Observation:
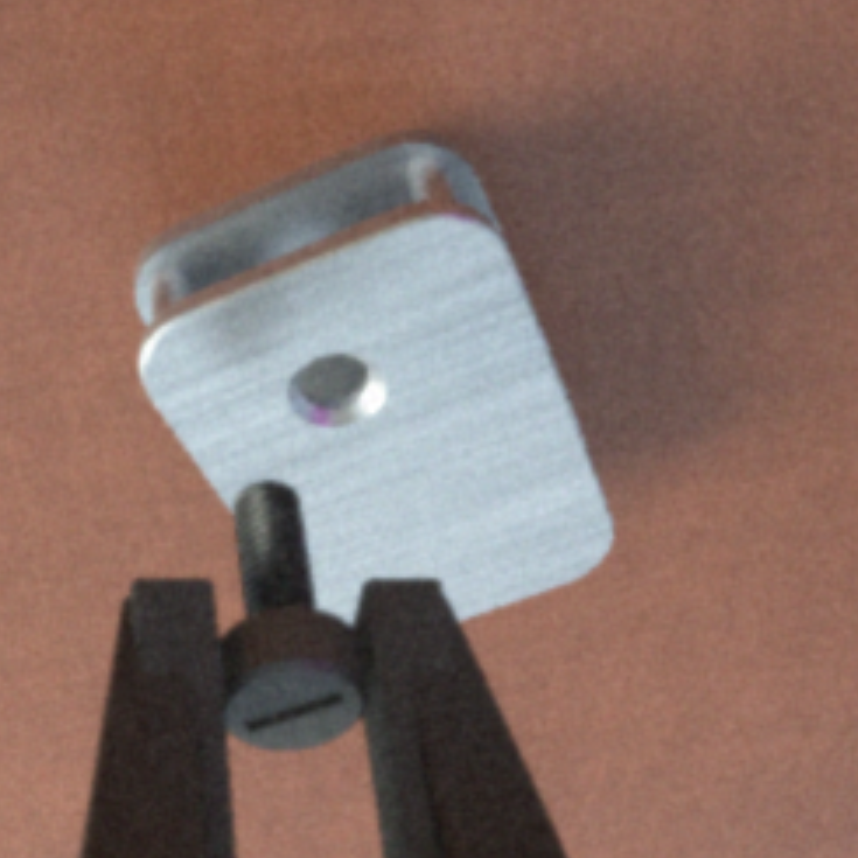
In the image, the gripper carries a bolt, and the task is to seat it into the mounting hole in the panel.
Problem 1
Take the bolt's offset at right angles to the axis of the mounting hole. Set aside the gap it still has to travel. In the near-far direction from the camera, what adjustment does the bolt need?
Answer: Move it nearer the camera.

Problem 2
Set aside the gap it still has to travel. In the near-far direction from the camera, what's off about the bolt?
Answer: It's too far from the camera.

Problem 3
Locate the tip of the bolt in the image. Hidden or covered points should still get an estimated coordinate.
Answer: (266, 503)

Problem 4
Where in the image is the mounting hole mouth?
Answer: (336, 390)

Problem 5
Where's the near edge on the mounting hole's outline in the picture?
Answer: (332, 363)

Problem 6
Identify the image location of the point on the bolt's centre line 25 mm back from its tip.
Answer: (289, 680)

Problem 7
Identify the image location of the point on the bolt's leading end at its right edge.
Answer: (300, 497)

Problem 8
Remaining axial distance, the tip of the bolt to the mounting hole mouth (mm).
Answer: 15.0 mm

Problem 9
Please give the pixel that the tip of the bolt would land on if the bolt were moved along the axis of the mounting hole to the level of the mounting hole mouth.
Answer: (253, 413)
